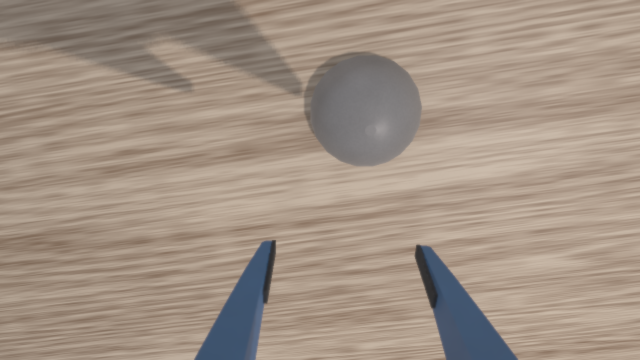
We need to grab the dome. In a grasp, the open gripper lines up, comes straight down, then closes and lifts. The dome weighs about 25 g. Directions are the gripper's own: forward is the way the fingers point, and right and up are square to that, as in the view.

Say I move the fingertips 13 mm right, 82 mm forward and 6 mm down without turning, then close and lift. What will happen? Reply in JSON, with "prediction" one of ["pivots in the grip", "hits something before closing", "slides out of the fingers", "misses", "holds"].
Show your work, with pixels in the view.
Open fingertips: [319, 160] and [407, 162]
Their height above the table: 6 mm
Way in: clear.
The fingers overlap it by 10 mm from their tips.
They meet a corner or a slope.
That's too steep for friction to hold.
Answer: {"prediction": "slides out of the fingers"}

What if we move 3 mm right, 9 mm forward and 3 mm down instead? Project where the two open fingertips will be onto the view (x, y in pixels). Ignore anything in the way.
[288, 237] and [418, 241]

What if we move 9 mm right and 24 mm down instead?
[302, 303] and [430, 307]
